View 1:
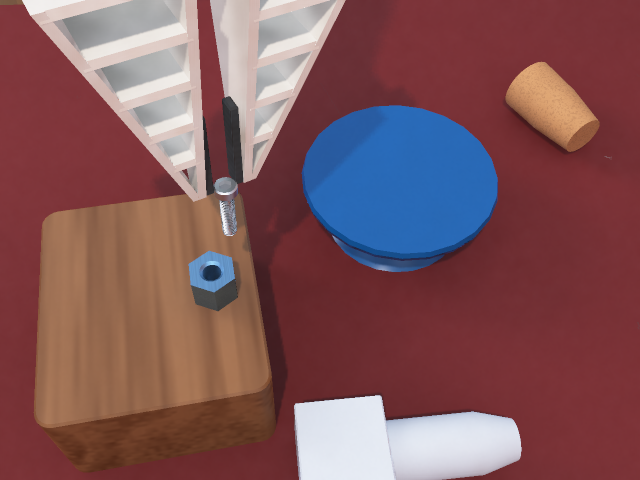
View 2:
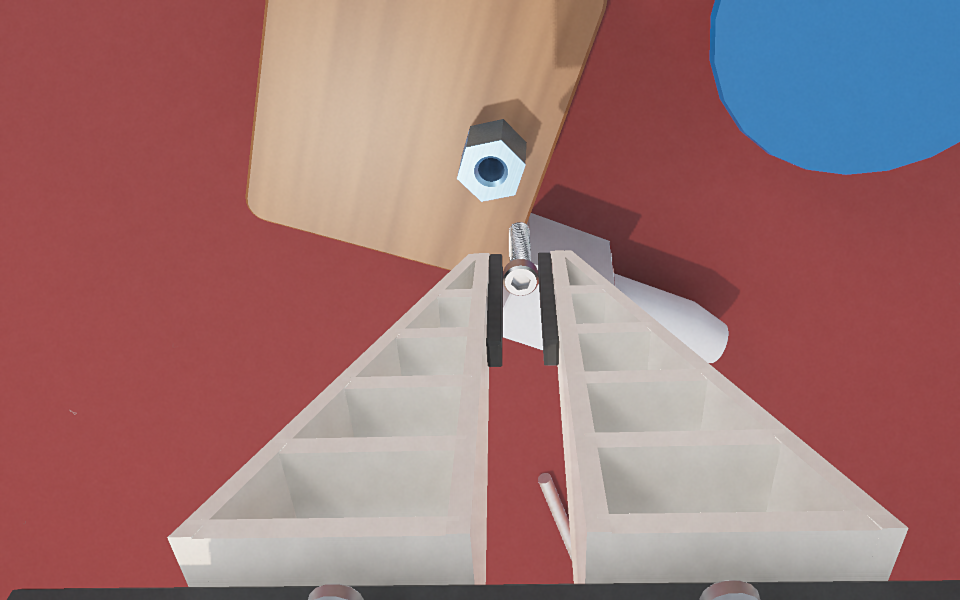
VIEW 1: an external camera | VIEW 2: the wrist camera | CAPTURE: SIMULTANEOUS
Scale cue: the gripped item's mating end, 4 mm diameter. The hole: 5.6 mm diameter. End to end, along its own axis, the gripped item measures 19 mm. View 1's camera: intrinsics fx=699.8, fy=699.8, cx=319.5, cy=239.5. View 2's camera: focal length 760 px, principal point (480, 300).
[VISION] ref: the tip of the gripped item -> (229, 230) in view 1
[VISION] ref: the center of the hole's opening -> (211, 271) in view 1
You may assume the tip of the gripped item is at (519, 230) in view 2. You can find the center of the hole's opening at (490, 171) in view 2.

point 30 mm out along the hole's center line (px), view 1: (199, 209)
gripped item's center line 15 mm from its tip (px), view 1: (226, 194)
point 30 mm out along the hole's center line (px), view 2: (481, 247)
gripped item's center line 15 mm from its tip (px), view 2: (520, 271)
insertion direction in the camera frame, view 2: [0.07, -0.59, 0.81]
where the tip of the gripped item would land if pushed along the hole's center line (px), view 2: (521, 183)
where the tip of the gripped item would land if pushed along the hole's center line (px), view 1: (235, 269)
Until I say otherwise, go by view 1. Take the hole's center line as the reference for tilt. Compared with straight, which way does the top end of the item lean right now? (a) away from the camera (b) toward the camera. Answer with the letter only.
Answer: a
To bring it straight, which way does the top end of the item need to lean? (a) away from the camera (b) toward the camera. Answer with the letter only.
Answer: b
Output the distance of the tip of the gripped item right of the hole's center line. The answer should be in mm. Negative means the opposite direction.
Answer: 7
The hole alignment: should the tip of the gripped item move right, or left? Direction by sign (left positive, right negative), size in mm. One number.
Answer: 7
